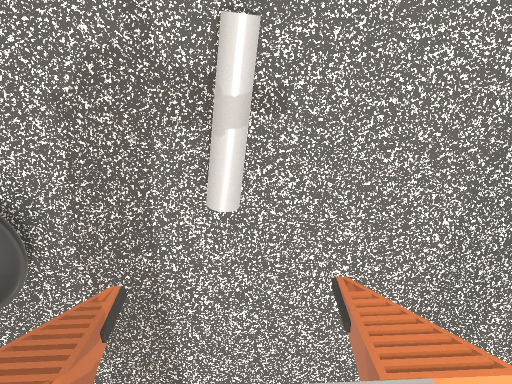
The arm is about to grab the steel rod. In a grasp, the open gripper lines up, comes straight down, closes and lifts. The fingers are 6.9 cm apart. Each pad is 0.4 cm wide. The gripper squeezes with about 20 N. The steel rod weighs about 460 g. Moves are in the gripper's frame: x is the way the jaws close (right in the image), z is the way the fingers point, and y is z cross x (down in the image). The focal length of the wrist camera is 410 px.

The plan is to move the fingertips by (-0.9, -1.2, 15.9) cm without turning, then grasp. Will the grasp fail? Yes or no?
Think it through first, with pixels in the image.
Open fingertips: (173, 132) and (274, 128)
Their height above the table: 1.0 cm
Way in: clear.
The fingers overlap it by 1.5 cm from their tips.
Width at the pads: 2.5 cm
Once gripped, the pads press on it about 10° from head-on.
Weight: about 460 g
Center of mass: (231, 117), 0.9 cm horizontally from the middle of where it's gripped
The pads can hold that.
Answer: No

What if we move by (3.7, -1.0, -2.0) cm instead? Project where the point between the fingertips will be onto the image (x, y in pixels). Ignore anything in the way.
(354, 294)

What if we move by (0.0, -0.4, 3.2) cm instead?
(231, 229)
